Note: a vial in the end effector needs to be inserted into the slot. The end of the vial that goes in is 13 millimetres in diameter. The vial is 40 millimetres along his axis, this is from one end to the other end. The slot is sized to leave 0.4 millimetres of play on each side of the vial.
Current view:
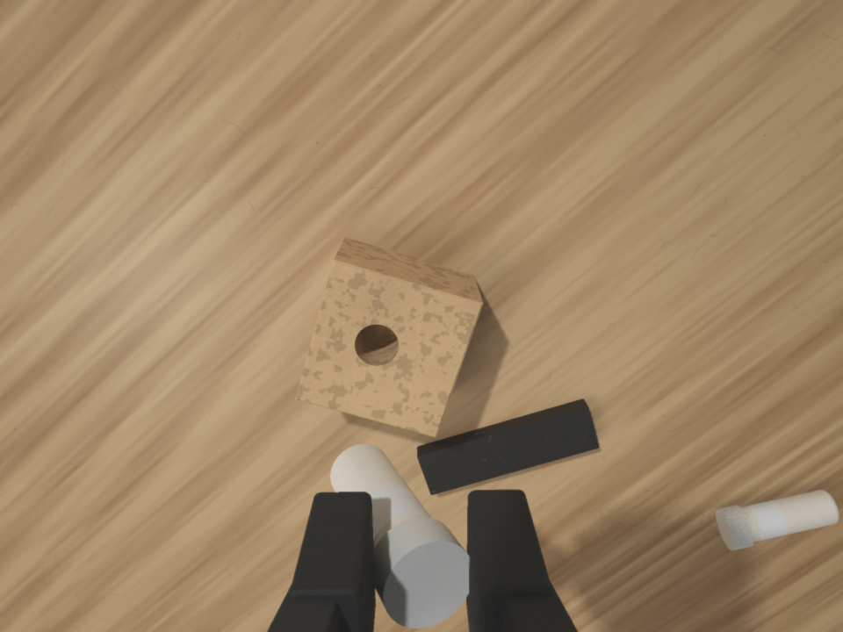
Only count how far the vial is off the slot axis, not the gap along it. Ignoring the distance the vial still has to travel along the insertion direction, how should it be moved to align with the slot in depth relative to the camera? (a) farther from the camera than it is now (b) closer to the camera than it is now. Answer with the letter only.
b
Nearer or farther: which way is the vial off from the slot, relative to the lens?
Farther
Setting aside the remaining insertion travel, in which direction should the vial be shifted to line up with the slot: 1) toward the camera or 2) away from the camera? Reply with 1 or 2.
1
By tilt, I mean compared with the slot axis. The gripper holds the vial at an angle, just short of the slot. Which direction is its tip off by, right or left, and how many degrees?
Left, 20 degrees
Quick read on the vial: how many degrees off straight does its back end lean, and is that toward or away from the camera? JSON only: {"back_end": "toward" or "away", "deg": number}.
{"back_end": "toward", "deg": 6}
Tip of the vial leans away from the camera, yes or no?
Yes
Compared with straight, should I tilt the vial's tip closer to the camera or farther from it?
Closer to the camera.
